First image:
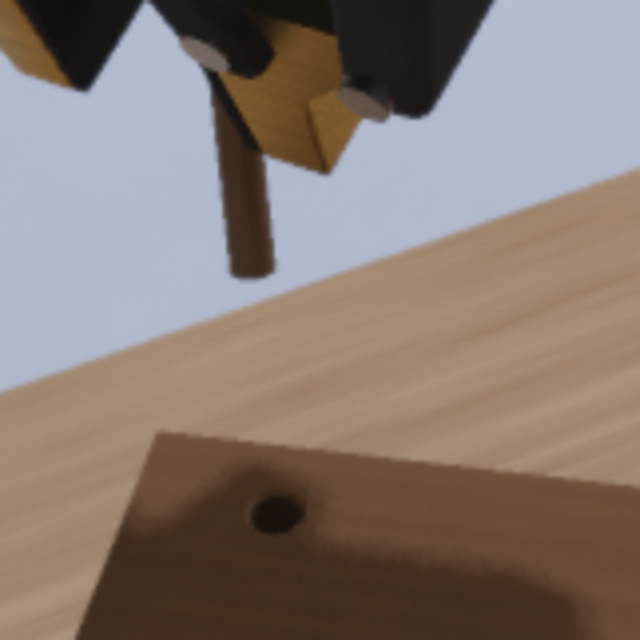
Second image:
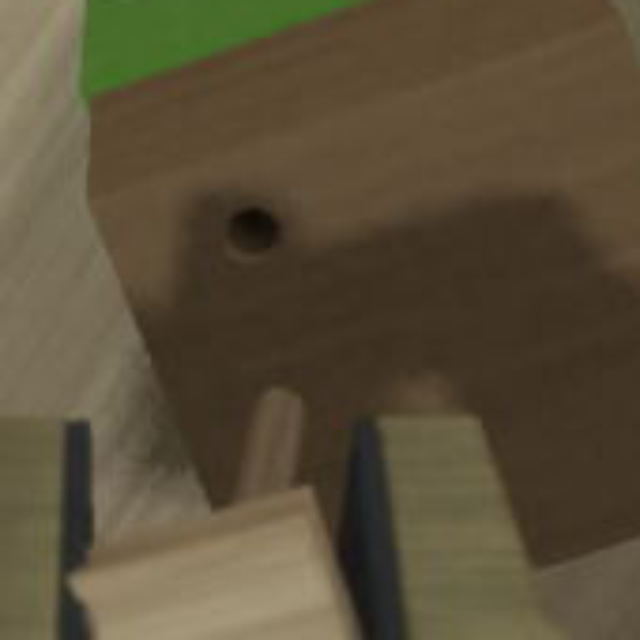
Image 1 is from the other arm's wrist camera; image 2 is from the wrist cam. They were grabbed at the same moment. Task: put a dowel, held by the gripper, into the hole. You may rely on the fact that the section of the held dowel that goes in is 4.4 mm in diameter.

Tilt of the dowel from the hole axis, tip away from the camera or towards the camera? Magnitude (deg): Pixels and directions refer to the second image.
Away, 14°

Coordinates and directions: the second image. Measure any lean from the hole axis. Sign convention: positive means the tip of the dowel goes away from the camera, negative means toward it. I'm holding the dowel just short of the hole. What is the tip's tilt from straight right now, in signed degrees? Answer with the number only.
14

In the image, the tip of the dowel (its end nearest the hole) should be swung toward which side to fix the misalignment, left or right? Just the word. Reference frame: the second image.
left

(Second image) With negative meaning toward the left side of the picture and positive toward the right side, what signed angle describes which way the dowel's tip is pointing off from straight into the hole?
+8°

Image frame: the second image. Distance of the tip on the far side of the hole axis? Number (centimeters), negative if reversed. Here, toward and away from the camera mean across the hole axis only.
0.0

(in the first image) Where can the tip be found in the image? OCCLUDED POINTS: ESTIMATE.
[252, 271]

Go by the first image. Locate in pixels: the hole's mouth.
[275, 511]

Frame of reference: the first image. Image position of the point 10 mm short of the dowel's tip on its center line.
[242, 170]

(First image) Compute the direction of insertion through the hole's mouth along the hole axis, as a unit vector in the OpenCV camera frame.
[0.10, 0.83, 0.55]

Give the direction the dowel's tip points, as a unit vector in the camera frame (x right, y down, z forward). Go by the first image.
[0.11, 0.95, 0.30]

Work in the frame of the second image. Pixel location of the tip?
[279, 414]

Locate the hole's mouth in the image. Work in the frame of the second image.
[252, 235]

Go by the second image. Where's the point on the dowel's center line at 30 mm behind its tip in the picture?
[242, 595]

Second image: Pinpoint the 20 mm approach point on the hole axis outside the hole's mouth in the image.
[268, 345]

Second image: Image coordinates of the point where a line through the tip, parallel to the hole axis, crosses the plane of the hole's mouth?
[252, 234]

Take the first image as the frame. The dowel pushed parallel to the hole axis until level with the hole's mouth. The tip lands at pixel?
[275, 511]

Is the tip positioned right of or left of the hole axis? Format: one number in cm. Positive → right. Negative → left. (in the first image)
0.0
